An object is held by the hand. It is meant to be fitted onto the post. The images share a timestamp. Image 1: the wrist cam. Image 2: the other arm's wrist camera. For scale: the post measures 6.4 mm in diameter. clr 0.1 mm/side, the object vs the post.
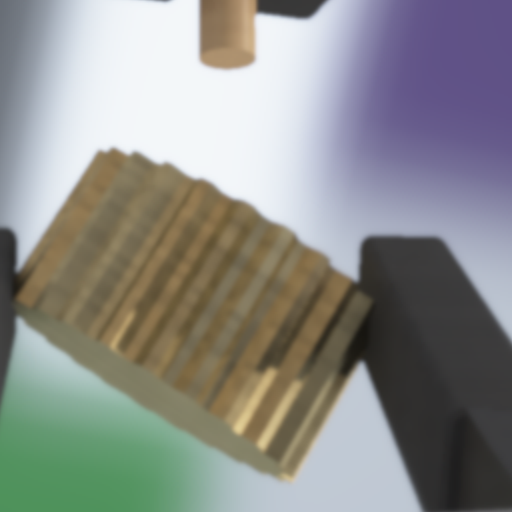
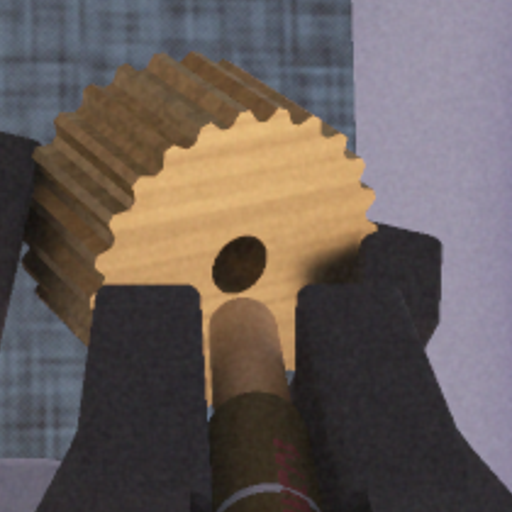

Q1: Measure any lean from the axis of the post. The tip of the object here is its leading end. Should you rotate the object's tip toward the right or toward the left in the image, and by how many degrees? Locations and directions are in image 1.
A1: Toward the left, 31°

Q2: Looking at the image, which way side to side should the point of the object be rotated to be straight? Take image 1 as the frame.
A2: Left

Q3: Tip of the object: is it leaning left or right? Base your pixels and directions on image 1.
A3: Right.

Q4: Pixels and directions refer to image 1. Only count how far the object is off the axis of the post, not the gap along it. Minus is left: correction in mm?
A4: -0.6 mm

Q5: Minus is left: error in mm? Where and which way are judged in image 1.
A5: 0.6 mm
